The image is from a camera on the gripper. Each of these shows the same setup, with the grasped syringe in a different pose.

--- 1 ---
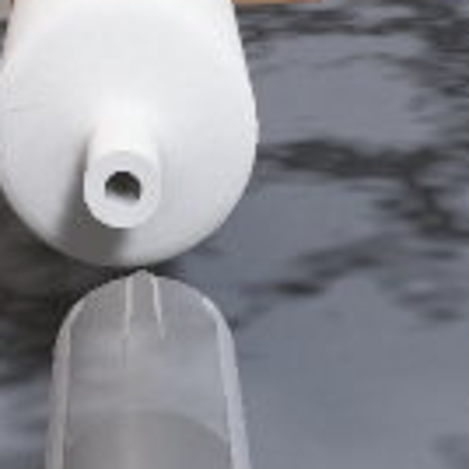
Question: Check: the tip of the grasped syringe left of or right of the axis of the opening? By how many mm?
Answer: Right, 2.1 mm

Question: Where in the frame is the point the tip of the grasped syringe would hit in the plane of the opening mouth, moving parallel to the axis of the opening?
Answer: [139, 177]

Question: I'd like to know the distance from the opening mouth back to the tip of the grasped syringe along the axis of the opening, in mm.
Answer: 34.1 mm

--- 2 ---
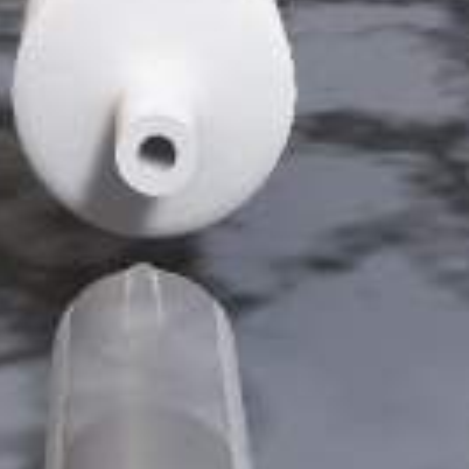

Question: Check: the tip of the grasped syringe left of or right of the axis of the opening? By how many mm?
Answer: Left, 2.2 mm

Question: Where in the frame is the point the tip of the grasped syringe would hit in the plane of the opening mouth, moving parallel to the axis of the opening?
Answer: [139, 188]

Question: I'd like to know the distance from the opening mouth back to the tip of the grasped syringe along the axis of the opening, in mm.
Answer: 26.7 mm

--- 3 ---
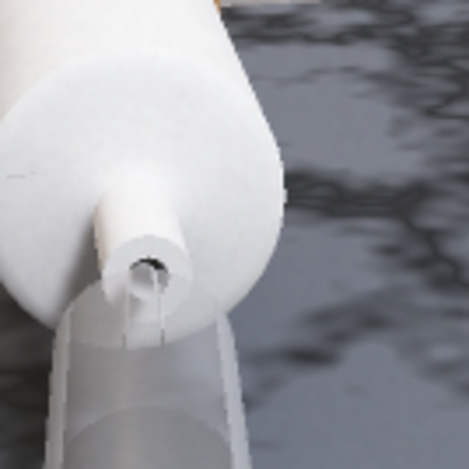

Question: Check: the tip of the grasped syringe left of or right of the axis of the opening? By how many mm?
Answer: Left, 0.6 mm

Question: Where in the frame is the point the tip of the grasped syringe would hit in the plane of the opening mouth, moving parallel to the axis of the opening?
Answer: [140, 269]

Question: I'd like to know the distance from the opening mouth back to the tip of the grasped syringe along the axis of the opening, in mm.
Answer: 2.3 mm

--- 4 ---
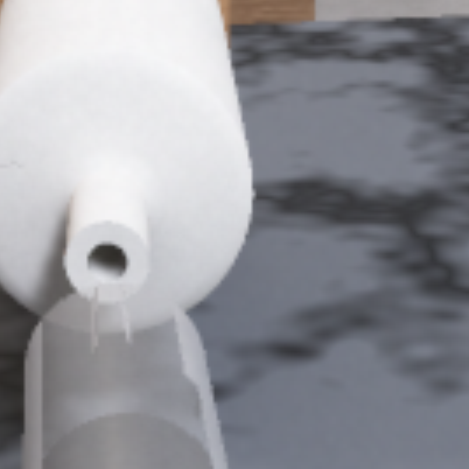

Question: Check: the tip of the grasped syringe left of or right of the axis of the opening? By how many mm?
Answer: Right, 0.2 mm

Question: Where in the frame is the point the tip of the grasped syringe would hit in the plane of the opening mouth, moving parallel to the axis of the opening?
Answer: [109, 244]

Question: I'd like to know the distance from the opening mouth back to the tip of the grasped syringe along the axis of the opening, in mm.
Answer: 14.3 mm

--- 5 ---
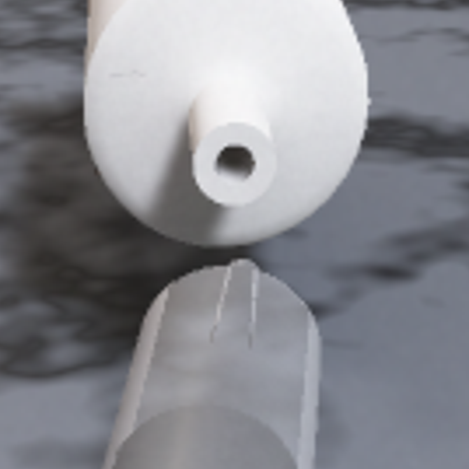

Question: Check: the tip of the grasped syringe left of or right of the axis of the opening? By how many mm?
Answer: Left, 1.1 mm

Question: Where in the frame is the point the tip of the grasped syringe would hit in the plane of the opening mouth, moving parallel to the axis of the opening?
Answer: [229, 190]

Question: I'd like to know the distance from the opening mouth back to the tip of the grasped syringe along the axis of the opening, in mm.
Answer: 24.7 mm

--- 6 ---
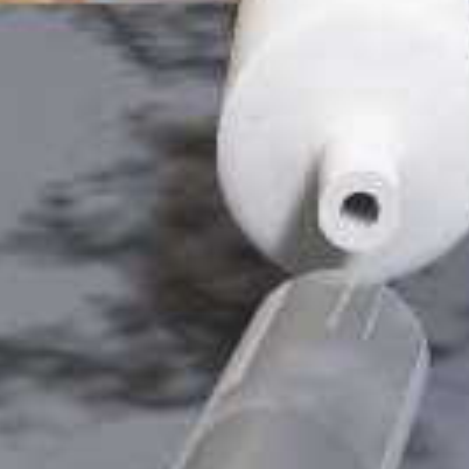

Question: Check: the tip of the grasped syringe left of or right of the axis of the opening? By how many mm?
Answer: Right, 0.8 mm

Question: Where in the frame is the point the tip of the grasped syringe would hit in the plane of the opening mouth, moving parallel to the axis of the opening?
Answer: [366, 192]

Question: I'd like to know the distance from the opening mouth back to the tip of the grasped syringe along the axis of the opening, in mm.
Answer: 25.4 mm

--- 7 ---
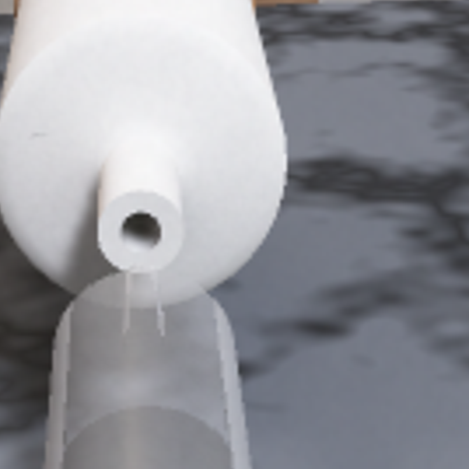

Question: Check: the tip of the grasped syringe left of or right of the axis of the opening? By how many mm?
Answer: 0.0 mm

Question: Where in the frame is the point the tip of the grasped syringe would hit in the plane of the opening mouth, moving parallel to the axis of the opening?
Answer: [140, 232]

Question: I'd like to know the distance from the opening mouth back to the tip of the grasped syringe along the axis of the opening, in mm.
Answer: 12.6 mm

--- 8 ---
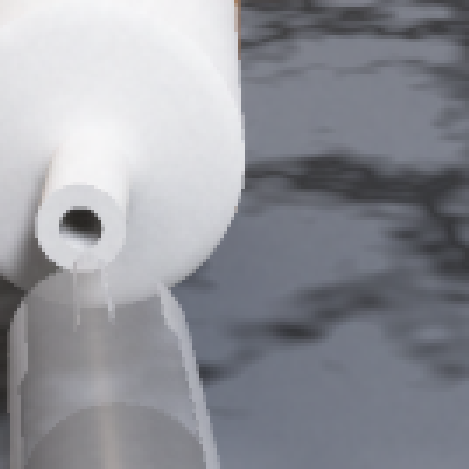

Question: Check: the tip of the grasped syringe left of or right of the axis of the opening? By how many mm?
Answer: Right, 1.4 mm

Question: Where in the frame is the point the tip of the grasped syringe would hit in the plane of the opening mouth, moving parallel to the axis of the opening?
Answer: [91, 247]

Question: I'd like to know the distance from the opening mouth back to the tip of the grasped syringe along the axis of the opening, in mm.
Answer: 5.9 mm
